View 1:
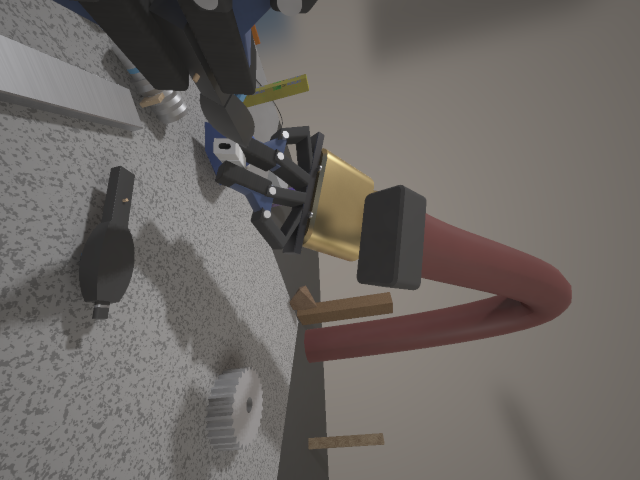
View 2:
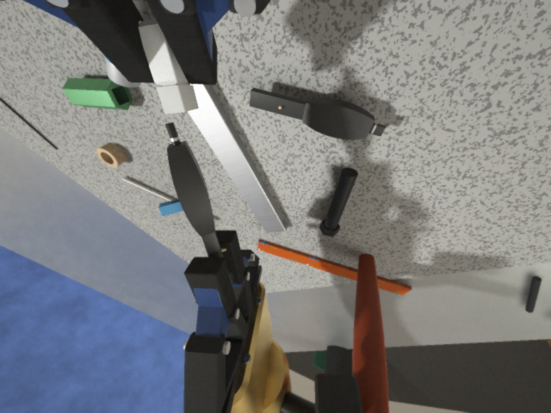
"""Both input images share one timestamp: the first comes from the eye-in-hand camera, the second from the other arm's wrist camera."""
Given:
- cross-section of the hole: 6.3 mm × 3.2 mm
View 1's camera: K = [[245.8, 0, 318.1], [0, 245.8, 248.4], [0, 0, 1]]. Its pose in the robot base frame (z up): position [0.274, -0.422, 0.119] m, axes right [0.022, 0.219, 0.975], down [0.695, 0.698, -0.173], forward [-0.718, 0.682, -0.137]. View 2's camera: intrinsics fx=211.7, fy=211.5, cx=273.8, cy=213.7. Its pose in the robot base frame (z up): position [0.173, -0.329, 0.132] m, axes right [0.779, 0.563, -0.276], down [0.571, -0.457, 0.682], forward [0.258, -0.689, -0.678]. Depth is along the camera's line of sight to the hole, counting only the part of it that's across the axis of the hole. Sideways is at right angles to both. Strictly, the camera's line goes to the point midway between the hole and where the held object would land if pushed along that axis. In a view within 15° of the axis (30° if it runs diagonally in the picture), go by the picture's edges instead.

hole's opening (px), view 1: (224, 146)
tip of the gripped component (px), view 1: (243, 144)
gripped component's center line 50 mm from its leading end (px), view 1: (207, 77)
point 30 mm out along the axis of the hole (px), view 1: (200, 111)
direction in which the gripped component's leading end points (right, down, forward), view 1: [-0.09, -0.02, 1.00]
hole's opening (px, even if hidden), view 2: (182, 111)
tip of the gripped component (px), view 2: (169, 123)
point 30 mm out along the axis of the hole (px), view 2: (204, 187)
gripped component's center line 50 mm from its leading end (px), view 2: (212, 244)
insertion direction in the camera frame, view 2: [-0.09, -0.85, -0.52]
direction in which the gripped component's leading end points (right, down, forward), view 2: [-0.14, -0.86, -0.48]
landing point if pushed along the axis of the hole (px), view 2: (166, 114)
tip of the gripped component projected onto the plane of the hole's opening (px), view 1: (244, 146)

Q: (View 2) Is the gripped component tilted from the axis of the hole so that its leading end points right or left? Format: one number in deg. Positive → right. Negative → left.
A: -2

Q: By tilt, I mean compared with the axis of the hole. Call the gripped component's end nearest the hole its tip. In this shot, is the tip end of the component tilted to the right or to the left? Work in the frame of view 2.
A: It's tilted to the left.

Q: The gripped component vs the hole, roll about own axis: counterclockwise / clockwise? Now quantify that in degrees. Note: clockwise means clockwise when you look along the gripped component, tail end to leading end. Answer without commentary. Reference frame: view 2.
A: clockwise, 27°

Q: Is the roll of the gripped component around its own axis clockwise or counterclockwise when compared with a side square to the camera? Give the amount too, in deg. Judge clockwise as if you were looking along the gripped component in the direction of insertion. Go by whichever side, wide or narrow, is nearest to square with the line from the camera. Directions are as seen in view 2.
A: counterclockwise, 5°

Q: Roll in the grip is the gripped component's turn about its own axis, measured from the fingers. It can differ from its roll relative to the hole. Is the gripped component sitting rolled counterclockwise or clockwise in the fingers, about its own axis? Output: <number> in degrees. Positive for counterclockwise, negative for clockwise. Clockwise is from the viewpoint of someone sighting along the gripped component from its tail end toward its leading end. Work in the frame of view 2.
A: -27

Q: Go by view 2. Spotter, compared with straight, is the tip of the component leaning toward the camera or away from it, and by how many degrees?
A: Away from the camera, 3°

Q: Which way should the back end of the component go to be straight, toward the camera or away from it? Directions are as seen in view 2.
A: Away from the camera, by 3°.

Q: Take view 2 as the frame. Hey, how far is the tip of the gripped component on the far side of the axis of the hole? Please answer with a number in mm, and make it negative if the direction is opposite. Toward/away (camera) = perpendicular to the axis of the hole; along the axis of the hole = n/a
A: -8.4

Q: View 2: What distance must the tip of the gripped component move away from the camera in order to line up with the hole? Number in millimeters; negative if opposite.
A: 8.4

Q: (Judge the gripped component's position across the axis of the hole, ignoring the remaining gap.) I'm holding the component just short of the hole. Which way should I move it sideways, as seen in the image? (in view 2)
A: Right.

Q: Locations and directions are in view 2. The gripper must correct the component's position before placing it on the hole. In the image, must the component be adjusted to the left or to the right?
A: To the right
